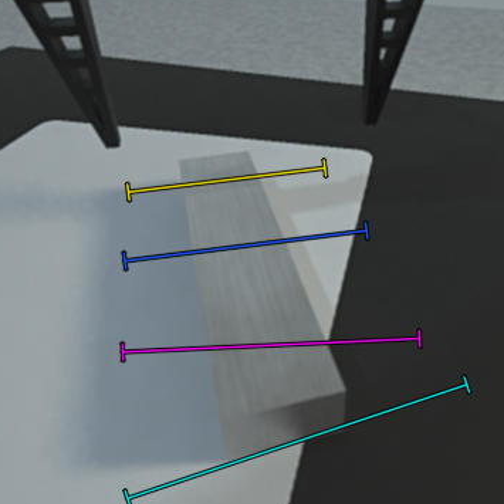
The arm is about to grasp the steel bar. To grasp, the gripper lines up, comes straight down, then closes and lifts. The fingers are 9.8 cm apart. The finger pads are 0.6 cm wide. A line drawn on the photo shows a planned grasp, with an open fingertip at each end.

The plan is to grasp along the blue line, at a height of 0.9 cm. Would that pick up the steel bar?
Yes
